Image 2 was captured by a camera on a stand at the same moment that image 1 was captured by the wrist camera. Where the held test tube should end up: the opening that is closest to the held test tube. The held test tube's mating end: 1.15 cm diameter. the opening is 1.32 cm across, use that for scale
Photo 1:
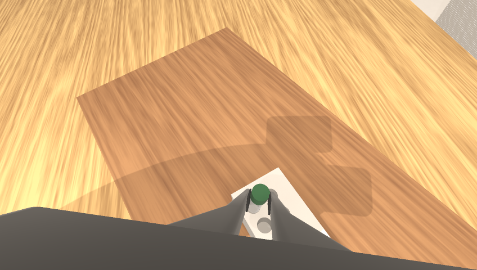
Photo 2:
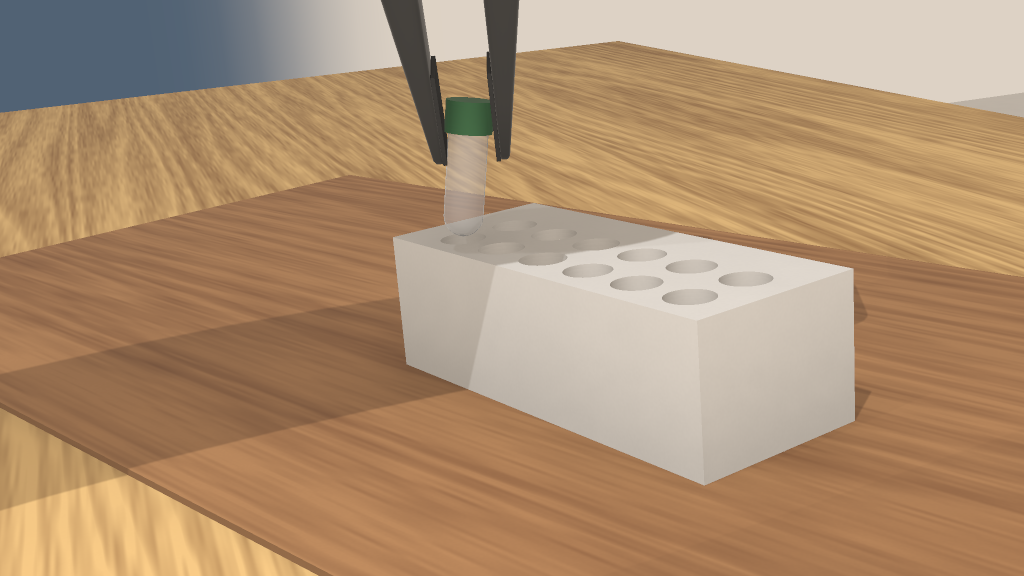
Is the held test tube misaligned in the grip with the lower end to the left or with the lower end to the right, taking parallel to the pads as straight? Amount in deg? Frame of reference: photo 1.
Left, 8 deg
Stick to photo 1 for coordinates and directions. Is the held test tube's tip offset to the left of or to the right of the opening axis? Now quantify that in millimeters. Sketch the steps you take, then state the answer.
Lower end at x=252, y=207, opening at x=253, y=206
Gap along the axis ≈ 1.4 mm
Pushed straight in, it lands at x=252, y=208
Its miss has a component of 0.1 px to the left
Scale that way ≈ 1.12 px/mm
Offset = 0.1 / 1.12 = 0.1 mm
So: Left, 0.1 mm
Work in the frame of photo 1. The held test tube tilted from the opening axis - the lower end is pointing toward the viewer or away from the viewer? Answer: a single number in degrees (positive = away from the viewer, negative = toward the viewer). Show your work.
Lower end at x=252, y=207
30 mm back along its center line: x=258, y=196
If it were straight, that would be at x=253, y=197
The difference has a component of 1.0 px away from the viewer
At about 1.26 px/mm, that's 1.0 / 1.26 = 0.8 mm
Its rear end leans asin(0.8 / 30) = 2° that way, so its lower end points toward the viewer
So: -2
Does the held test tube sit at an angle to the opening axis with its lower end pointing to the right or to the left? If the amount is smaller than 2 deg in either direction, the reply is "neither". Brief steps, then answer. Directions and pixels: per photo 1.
Lower end at x=252, y=207
30 mm back along its center line: x=258, y=196
If it were straight, that would be at x=253, y=197
The difference has a component of 5.7 px to the right
At about 1.29 px/mm, that's 5.7 / 1.29 = 4.4 mm
Its rear end leans asin(4.4 / 30) = 8° that way, so its lower end points to the left
So: Left
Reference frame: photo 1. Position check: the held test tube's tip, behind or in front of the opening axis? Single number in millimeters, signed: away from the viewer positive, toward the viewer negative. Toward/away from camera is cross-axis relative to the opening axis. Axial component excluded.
-1.6
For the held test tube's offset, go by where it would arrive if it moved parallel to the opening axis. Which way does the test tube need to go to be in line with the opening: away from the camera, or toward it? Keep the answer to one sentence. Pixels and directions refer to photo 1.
It needs to go away from the camera.
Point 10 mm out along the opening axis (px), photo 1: x=253, y=202
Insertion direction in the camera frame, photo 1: [0.04, 0.54, 0.84]
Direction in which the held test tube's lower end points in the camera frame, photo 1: [-0.10, 0.55, 0.83]
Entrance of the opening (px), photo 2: x=463, y=238
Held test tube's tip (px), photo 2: x=462, y=235
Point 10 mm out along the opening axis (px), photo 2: x=460, y=204
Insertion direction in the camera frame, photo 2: [0.08, 0.96, 0.28]
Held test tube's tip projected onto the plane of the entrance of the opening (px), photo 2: x=462, y=240
